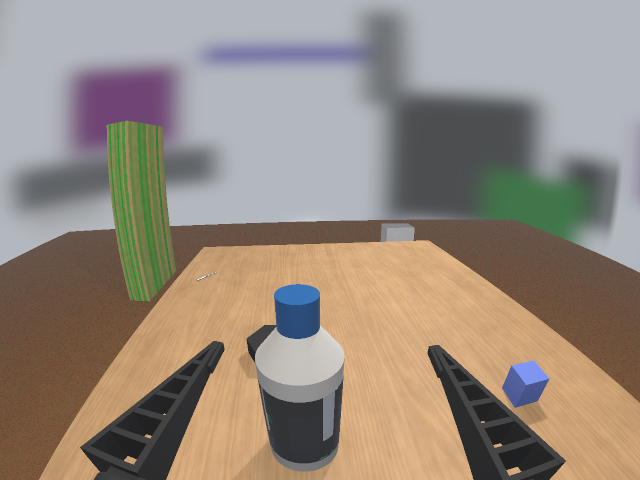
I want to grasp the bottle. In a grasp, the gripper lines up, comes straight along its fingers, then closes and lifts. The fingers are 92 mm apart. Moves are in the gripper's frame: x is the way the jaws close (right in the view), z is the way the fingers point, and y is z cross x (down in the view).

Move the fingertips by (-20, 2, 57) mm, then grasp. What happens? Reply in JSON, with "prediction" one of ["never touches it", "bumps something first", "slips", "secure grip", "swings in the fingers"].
{"prediction": "secure grip"}

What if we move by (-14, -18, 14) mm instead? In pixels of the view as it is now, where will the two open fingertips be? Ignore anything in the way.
(201, 296) and (397, 302)

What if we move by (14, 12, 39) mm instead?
(271, 324) and (429, 324)
